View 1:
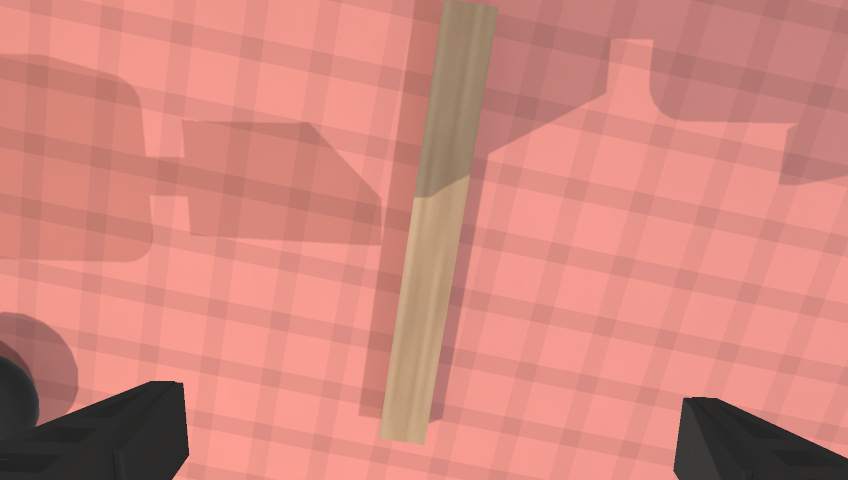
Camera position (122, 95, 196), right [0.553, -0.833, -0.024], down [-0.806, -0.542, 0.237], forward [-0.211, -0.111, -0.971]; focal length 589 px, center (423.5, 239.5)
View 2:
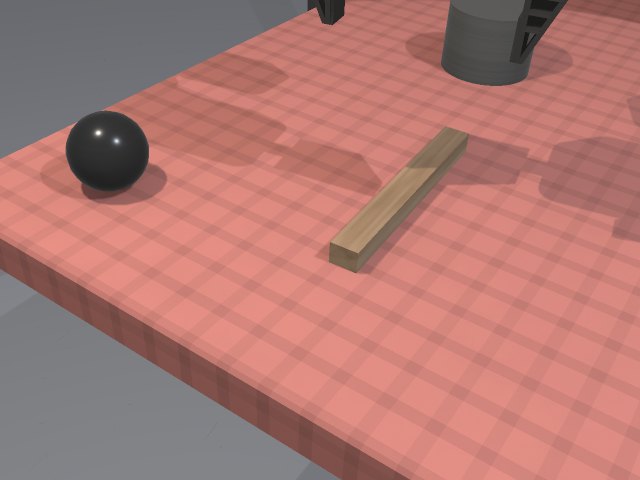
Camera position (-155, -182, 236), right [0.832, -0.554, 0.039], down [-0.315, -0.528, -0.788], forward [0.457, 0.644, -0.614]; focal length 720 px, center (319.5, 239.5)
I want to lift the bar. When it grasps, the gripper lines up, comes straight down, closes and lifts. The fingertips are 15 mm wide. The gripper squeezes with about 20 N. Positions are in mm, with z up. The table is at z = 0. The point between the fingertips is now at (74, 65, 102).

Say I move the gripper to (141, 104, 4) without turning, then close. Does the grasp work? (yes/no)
yes

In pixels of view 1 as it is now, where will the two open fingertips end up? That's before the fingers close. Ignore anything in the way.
(306, 23) and (589, 28)

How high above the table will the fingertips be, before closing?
4 mm

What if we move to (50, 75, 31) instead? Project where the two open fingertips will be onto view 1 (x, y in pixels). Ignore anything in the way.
(216, 334) and (503, 342)

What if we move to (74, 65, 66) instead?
(250, 337) and (616, 347)

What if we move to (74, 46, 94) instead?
(286, 444) and (735, 459)

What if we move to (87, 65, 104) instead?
(216, 370) and (728, 385)
